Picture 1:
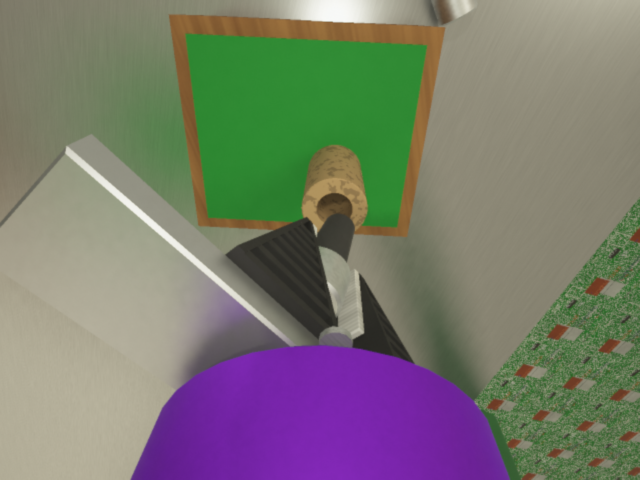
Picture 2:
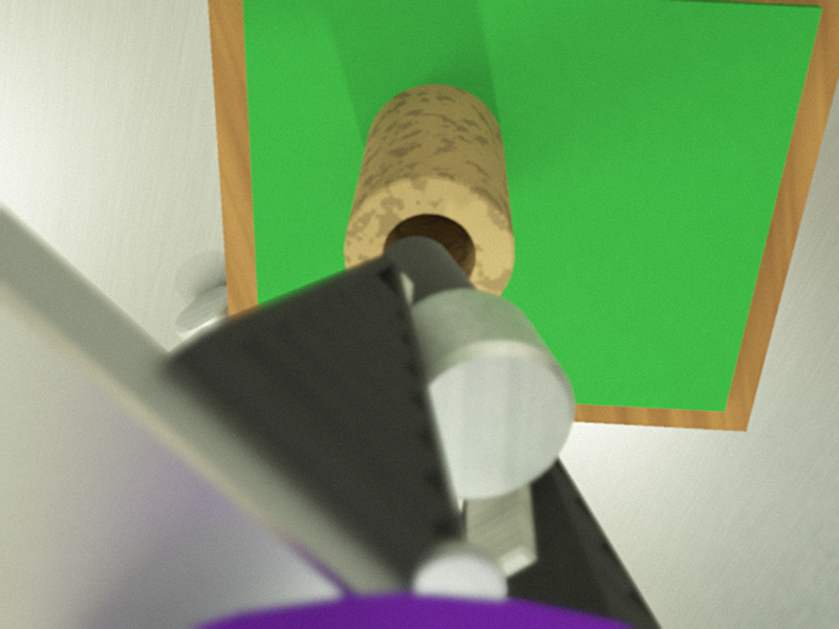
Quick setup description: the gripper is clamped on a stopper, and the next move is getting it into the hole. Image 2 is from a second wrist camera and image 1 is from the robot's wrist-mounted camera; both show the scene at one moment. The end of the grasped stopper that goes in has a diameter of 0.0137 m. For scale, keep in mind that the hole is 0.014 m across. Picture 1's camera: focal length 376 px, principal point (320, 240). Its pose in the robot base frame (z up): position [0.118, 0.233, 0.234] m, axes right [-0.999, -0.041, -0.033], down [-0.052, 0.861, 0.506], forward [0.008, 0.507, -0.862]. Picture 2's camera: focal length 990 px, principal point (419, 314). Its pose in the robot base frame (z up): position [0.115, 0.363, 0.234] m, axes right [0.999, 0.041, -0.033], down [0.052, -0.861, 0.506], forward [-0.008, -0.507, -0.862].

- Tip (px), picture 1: (339, 227)
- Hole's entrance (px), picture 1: (334, 209)
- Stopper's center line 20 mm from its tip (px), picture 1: (325, 259)
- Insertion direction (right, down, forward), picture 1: [0.03, -0.51, 0.86]
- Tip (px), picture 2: (413, 274)
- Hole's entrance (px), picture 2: (429, 256)
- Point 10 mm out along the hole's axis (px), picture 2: (427, 288)
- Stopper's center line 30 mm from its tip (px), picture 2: (466, 380)
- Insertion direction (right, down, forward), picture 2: [0.03, -0.51, 0.86]
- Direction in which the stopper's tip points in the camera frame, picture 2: [-0.20, -0.43, 0.88]
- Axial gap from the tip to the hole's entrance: 9.9 mm
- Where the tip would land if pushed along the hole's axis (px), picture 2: (415, 242)
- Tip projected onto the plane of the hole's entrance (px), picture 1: (339, 214)

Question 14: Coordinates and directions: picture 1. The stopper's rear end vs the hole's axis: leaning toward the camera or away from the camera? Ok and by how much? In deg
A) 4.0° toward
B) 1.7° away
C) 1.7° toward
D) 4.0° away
D

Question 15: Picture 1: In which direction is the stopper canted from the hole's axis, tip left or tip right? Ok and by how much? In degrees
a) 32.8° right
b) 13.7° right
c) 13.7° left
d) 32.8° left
b

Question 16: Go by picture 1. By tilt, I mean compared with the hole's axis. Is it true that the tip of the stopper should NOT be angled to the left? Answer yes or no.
no

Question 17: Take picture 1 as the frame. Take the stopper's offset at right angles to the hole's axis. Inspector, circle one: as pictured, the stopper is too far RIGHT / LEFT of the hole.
Right

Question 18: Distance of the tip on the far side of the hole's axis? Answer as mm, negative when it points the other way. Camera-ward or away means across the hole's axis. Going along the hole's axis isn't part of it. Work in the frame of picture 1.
+2.3

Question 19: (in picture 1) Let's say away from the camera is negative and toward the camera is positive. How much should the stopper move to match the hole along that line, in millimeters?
+2.3 mm

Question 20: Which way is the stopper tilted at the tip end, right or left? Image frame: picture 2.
Left

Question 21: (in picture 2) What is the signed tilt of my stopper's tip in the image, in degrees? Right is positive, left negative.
-13.3°
